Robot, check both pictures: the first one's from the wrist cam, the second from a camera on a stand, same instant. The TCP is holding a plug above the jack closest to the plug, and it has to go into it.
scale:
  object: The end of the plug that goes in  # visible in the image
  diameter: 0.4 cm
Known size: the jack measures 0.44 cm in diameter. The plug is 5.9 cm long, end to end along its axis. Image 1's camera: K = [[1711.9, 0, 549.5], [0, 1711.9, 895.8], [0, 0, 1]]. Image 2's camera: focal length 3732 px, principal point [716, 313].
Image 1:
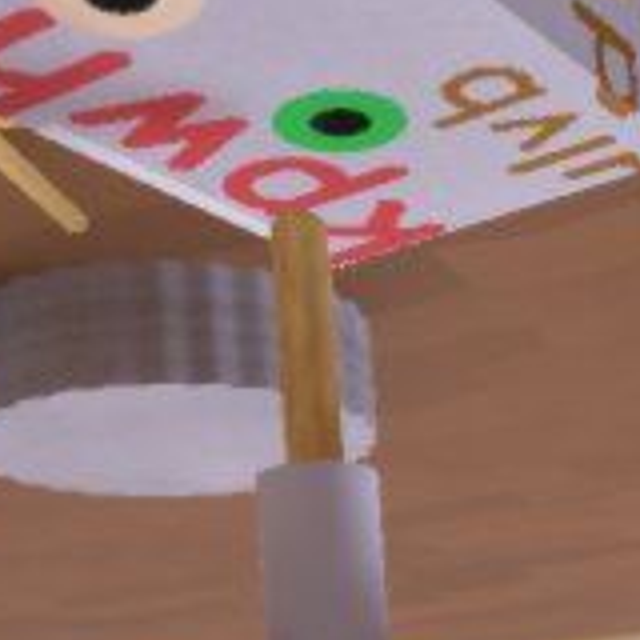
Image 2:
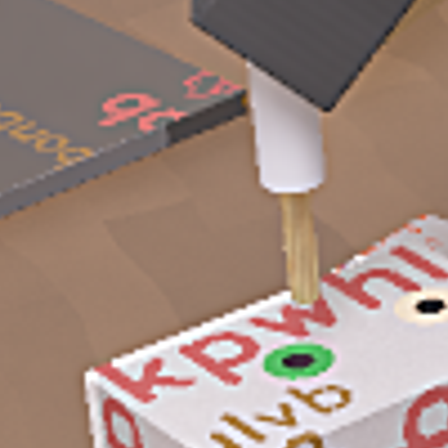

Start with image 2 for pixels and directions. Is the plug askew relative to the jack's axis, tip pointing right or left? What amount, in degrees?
0°
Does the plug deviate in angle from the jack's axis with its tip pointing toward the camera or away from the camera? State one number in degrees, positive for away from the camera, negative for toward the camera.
0
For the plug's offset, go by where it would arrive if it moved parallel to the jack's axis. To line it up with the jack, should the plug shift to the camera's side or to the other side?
the camera's side
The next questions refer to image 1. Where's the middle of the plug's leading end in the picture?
[297, 218]
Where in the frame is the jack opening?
[340, 122]
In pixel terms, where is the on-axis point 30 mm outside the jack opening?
[370, 546]
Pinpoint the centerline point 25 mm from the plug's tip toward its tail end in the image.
[323, 577]
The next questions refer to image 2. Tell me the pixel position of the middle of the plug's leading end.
[306, 299]
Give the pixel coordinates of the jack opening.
[298, 361]
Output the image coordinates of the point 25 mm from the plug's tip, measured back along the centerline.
[287, 129]
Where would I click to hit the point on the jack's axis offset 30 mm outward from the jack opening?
[275, 158]
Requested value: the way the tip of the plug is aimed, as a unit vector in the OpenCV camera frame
[0.04, 0.87, 0.49]
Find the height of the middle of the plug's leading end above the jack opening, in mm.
7.3 mm
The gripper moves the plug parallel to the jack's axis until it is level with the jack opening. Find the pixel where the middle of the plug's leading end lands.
[311, 347]
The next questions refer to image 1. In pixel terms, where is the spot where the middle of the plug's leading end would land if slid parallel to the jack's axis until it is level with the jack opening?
[290, 112]
